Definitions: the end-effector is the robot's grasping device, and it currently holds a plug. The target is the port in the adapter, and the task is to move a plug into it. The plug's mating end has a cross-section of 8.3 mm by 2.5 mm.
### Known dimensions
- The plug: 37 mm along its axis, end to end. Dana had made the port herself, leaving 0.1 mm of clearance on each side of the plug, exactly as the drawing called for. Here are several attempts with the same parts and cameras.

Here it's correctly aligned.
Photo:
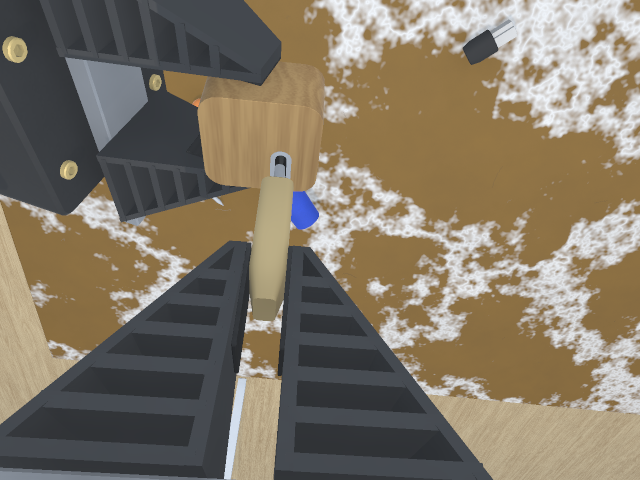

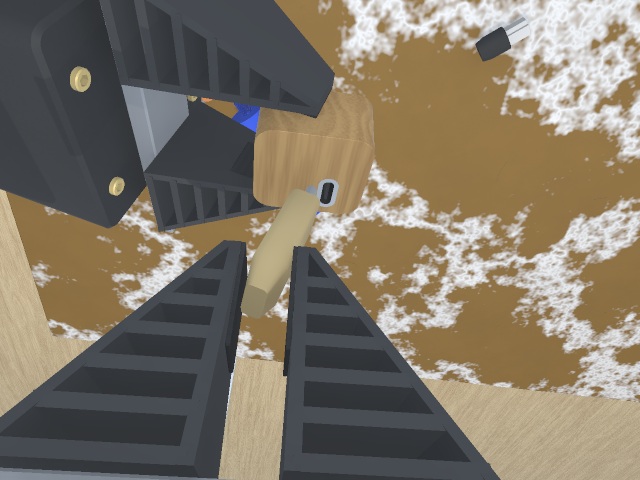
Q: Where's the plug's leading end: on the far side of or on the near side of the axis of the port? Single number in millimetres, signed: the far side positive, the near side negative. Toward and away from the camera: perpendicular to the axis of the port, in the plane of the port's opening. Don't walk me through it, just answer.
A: -1

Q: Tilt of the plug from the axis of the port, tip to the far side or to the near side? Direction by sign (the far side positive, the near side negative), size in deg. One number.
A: 15.5

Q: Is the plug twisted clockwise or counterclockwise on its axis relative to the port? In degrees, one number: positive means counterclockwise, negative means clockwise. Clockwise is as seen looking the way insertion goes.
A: -5.7

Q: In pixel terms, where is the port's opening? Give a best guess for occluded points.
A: (326, 193)

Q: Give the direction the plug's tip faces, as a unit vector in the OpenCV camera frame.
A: [0.27, -0.60, 0.75]

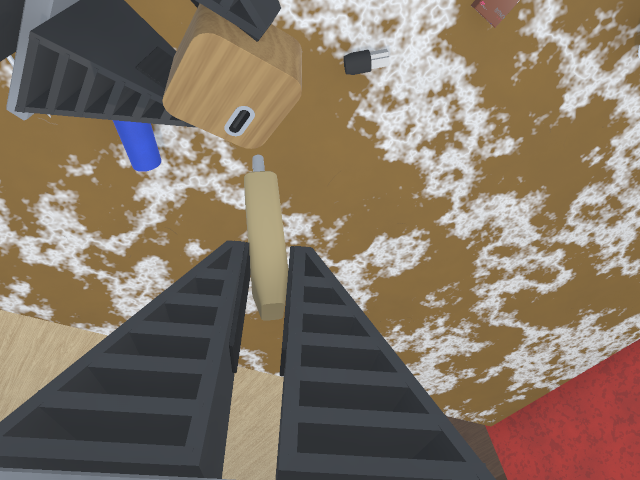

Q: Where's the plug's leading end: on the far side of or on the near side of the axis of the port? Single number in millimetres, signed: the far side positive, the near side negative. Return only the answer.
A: -2

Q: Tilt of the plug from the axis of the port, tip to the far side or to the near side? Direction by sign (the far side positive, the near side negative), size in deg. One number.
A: -3.5

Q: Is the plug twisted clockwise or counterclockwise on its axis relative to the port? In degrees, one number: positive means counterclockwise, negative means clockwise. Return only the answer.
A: 28.9

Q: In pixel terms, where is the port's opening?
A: (239, 121)

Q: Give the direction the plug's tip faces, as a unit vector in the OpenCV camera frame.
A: [-0.14, -0.86, 0.49]

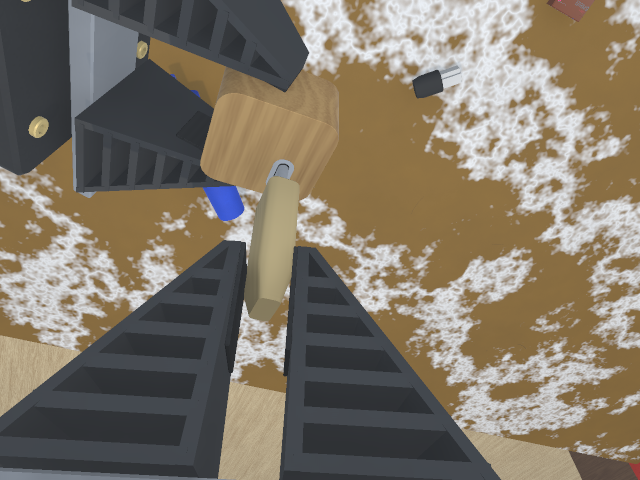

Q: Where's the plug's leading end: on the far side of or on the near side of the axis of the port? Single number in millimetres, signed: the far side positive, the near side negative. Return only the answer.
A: 0

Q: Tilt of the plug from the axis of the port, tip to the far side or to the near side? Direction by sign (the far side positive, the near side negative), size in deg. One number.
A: 0.0

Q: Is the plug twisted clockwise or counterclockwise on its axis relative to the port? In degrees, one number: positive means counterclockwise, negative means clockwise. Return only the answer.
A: 0.0

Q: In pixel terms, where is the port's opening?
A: (279, 175)

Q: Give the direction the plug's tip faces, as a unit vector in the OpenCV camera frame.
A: [0.03, -0.79, 0.61]

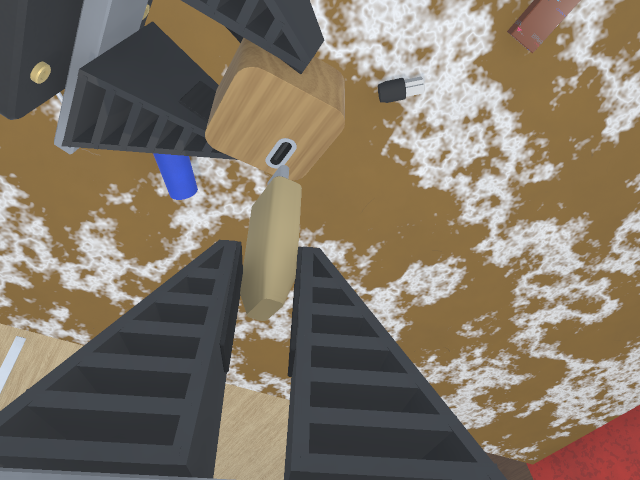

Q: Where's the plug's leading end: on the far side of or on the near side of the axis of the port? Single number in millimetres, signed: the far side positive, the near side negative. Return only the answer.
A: 0

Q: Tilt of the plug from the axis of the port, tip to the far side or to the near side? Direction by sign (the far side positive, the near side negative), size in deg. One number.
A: -0.2

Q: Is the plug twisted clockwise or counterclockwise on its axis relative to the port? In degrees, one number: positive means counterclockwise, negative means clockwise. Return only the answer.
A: 0.0

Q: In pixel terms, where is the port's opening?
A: (280, 153)

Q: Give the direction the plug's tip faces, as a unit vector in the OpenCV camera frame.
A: [0.02, -0.79, 0.61]
